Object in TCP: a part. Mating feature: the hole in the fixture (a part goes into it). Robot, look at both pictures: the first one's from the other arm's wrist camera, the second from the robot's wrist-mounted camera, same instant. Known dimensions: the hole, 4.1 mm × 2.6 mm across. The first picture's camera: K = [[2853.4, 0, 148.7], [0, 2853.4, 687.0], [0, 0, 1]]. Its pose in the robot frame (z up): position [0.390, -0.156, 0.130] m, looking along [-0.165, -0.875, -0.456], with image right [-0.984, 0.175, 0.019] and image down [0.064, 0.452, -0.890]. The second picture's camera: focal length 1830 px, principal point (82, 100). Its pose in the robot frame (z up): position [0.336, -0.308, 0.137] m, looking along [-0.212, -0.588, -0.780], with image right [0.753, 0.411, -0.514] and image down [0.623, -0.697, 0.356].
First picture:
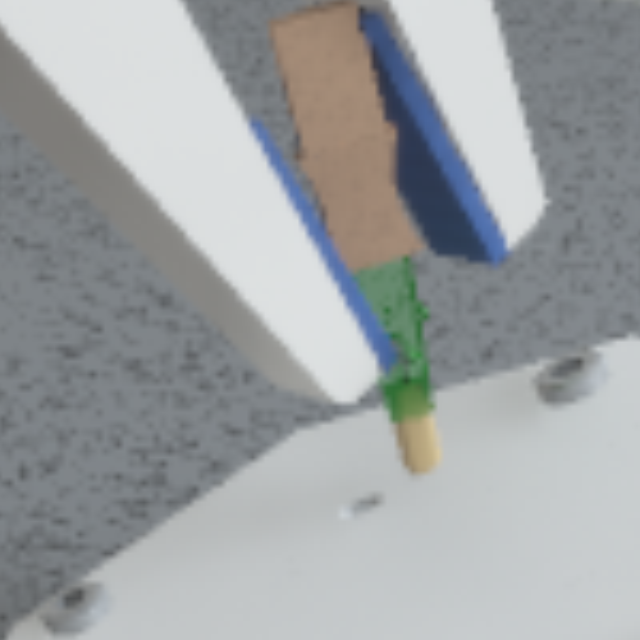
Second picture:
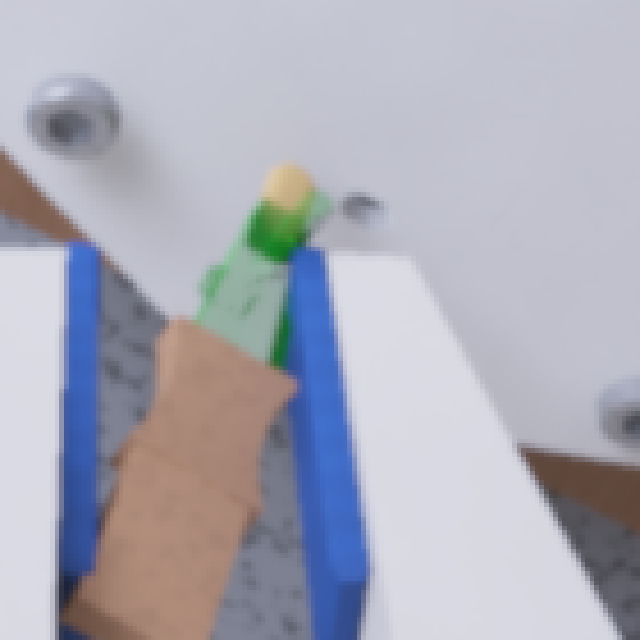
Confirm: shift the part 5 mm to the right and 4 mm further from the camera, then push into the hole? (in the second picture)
Not yet. Swing the part's tail end 9° to the right and 5° further from the camera, pivoting on its tip. Turn it 4° clockwise, as seen from its tail end. Then make that move, and guide it straight in.
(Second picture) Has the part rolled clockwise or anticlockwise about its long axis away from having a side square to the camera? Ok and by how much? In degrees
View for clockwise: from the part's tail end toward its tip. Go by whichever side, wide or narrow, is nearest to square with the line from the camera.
Hard to tell from this view: probably between 39° clockwise and 10° clockwise. I'd look again from closer, or from another side.
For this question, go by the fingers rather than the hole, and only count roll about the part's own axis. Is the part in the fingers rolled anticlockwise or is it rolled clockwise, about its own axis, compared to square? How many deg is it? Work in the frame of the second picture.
Unclear from this view: somewhere between 50° clockwise and 21° clockwise. A closer look or another angle would help.
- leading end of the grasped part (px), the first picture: (424, 469)
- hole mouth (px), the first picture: (361, 506)
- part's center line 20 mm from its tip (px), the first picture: (372, 261)
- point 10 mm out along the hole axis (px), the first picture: (316, 413)
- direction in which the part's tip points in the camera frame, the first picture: [0.26, 0.85, 0.45]
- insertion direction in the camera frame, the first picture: [0.43, 0.79, 0.45]
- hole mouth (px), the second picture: (366, 211)
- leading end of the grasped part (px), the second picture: (296, 174)
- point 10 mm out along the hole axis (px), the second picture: (363, 312)
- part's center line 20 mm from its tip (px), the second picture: (229, 361)
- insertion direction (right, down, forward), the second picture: [0.14, -0.62, 0.77]
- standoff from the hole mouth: 1 mm
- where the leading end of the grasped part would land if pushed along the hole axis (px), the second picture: (297, 164)
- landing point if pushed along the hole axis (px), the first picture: (429, 479)
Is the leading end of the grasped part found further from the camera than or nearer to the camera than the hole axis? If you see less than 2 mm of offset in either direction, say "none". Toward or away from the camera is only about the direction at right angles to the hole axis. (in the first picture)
none
